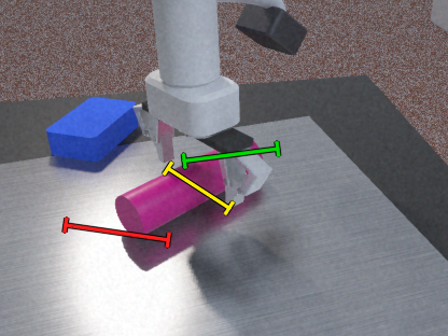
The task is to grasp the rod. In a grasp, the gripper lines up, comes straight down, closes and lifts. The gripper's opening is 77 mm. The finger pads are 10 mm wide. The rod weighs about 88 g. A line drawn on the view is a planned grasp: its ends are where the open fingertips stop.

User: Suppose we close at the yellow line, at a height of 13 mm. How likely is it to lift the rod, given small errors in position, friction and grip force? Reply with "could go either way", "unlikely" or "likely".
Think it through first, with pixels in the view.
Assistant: Open fingertips: (168, 168) and (229, 208)
Way in: clear.
The fingers overlap it by 20 mm from their tips.
Width at the pads: 32 mm
Once gripped, the pads press on it head-on.
Weight: about 88 g
Center of mass: (193, 183), 2 mm horizontally from the middle of where it's gripped
The pads can hold that.
Answer: likely
